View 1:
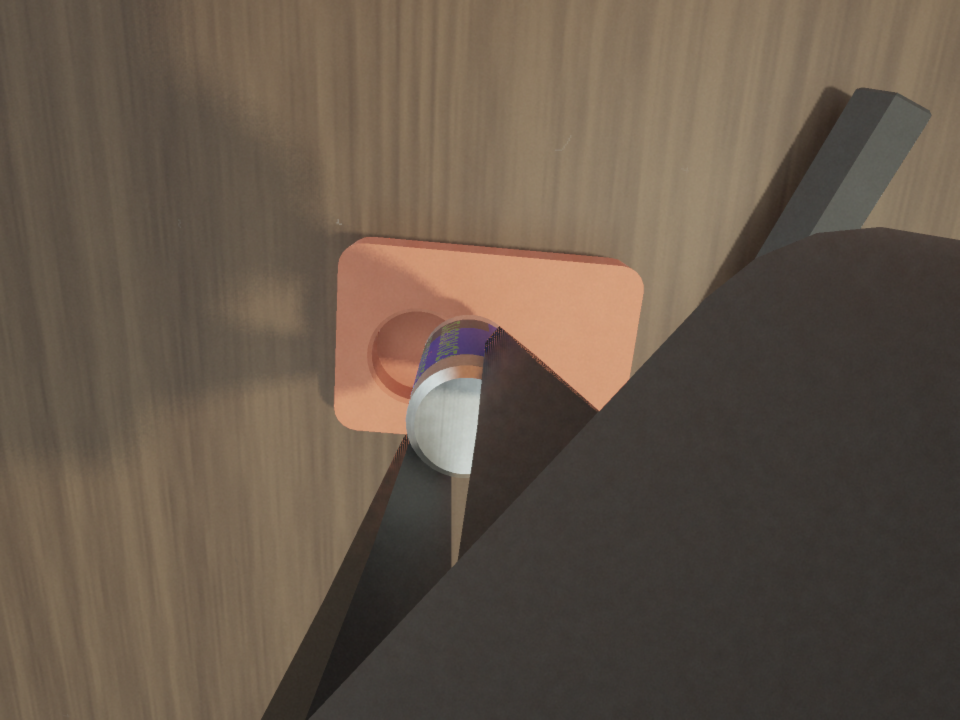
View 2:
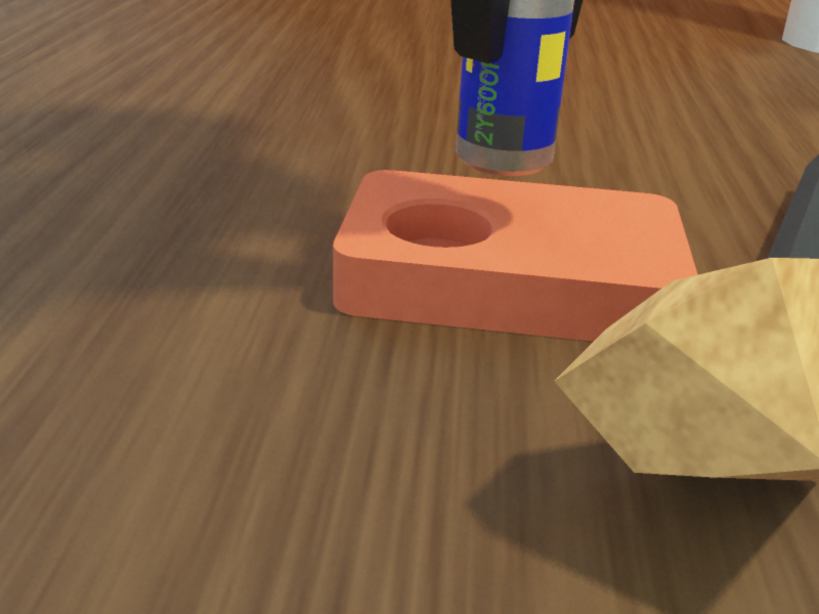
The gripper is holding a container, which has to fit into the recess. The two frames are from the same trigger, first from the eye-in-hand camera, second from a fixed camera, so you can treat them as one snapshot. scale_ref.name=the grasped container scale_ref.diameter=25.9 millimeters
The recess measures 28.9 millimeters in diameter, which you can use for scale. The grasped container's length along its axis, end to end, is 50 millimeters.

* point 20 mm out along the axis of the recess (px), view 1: [411, 378]
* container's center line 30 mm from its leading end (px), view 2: [515, 47]
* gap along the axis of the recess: 17 mm
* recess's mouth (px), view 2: [439, 221]

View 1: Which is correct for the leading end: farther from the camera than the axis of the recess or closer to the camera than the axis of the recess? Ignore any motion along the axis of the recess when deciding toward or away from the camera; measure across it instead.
closer

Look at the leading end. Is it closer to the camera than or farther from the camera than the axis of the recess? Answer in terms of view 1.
closer
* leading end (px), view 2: [503, 160]
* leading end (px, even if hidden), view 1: [468, 357]
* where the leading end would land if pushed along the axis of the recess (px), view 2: [497, 217]

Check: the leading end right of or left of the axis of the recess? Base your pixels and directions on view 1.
right

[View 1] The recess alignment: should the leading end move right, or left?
left
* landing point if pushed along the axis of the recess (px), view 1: [469, 342]
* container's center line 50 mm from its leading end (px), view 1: [466, 426]
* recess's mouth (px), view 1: [417, 357]

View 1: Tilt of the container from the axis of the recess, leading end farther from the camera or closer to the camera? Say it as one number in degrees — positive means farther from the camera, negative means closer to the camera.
0
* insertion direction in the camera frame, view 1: [0.00, -0.29, 0.96]

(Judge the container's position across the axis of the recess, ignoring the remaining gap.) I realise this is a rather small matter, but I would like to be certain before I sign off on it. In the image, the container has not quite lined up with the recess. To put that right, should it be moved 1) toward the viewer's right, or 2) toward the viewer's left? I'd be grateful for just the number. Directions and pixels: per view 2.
2

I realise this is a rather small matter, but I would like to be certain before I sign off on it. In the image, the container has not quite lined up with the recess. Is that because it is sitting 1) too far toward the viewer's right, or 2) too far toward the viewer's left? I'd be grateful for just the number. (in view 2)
1
